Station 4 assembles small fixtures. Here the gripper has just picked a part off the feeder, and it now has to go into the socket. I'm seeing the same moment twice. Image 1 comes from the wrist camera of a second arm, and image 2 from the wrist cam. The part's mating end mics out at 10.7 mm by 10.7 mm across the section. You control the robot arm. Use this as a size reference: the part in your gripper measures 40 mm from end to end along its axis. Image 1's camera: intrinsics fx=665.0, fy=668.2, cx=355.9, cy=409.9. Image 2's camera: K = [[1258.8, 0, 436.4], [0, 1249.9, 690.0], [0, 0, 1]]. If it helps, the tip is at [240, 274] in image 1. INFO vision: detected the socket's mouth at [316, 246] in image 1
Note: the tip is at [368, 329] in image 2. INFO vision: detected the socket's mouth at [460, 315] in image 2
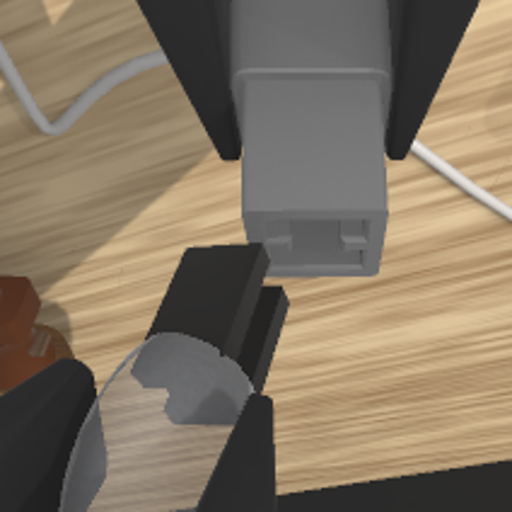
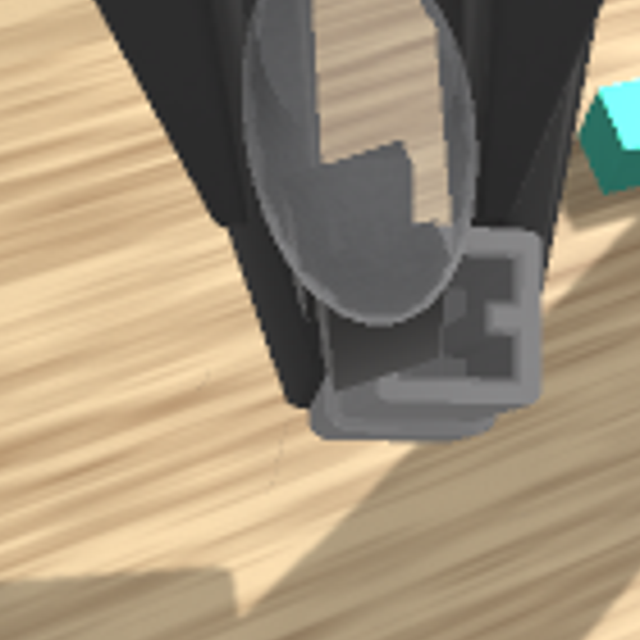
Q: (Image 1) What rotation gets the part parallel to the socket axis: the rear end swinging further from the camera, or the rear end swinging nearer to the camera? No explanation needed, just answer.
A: further
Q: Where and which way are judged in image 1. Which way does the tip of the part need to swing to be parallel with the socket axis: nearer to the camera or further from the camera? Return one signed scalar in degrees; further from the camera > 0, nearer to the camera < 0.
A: -17
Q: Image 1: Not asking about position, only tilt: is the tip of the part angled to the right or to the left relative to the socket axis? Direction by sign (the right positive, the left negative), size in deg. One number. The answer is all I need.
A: 14
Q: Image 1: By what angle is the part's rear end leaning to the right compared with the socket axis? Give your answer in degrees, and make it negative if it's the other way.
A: -14
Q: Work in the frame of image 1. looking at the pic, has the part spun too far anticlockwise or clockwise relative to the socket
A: anticlockwise
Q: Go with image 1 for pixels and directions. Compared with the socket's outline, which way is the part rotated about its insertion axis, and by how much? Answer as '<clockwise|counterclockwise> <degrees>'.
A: counterclockwise 18
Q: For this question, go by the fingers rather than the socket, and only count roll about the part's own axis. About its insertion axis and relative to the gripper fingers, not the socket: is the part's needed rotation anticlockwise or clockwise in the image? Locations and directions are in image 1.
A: clockwise
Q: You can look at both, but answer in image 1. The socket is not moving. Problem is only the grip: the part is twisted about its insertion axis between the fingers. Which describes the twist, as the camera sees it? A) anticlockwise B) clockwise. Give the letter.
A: A
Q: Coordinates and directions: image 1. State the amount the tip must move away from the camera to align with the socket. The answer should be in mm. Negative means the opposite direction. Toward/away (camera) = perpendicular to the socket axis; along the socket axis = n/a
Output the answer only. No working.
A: -3
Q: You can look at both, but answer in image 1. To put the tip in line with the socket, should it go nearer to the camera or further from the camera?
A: nearer
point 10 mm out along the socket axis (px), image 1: [318, 318]
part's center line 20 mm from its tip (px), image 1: [193, 398]
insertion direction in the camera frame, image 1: [-0.04, -0.97, 0.25]
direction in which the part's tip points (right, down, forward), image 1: [0.18, -0.83, 0.53]
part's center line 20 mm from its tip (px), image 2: [363, 215]
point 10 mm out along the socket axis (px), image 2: [491, 296]
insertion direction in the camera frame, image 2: [-0.27, -0.11, 0.96]
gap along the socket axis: 3 mm
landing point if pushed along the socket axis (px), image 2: [362, 333]
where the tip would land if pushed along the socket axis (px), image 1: [240, 256]
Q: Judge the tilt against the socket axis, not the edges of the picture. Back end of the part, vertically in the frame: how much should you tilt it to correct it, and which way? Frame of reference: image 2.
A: 17°, down
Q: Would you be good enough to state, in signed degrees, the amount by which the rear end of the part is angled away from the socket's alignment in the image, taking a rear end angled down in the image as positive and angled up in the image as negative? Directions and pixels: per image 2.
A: -17°
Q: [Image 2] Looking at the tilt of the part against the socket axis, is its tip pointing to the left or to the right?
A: right
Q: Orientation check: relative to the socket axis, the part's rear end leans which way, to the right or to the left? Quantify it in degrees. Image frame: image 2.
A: 13 degrees left
